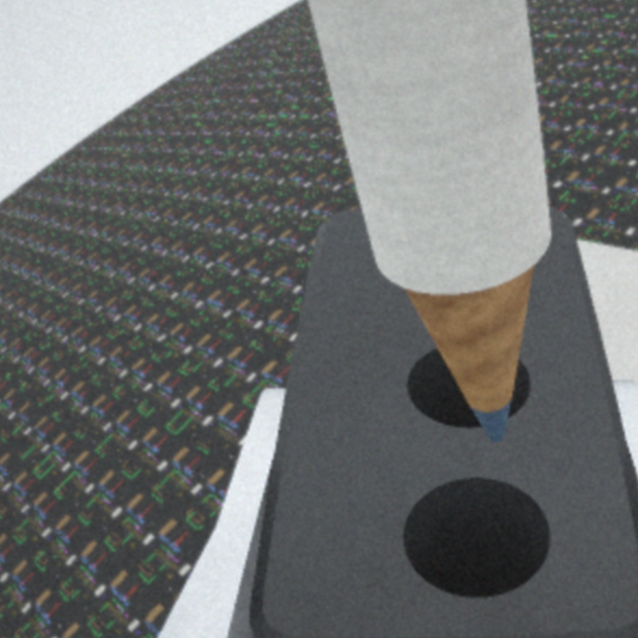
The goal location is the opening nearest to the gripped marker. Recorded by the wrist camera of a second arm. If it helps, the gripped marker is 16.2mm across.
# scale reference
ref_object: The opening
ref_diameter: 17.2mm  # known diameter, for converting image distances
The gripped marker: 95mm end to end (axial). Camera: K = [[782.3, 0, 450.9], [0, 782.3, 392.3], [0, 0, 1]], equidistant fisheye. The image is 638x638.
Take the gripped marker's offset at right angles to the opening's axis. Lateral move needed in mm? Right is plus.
-2.0 mm

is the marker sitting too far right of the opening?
yes

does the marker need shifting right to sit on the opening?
no

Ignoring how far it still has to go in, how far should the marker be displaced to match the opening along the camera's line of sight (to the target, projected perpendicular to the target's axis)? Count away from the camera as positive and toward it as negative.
-7.6 mm

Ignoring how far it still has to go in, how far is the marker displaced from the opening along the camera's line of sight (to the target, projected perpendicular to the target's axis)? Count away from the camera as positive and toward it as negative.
+7.6 mm

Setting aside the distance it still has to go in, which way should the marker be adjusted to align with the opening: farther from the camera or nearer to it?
Nearer

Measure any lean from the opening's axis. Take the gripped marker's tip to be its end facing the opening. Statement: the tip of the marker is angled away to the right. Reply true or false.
true

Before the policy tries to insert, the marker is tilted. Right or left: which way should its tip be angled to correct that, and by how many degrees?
Left, 7.9 degrees
